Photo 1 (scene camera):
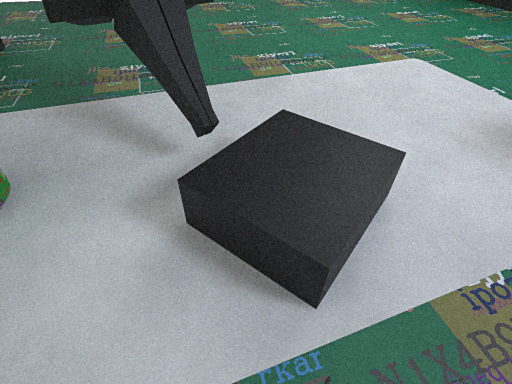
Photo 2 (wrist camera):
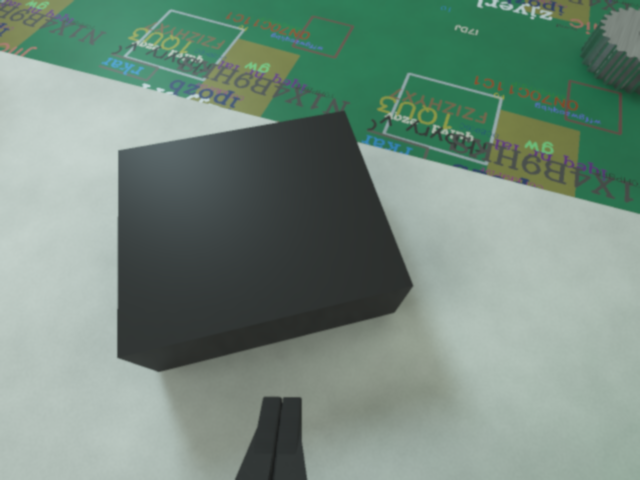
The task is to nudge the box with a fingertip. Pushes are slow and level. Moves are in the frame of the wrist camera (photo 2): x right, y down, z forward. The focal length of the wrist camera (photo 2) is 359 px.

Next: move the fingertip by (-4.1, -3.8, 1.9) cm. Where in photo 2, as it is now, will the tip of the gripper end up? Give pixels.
(176, 287)

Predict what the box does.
It slides, and turns clockwise by about 25° (seen from above).

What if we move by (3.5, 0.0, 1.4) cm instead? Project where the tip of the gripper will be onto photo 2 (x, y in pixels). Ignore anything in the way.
(386, 399)

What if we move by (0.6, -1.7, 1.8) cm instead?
(303, 348)
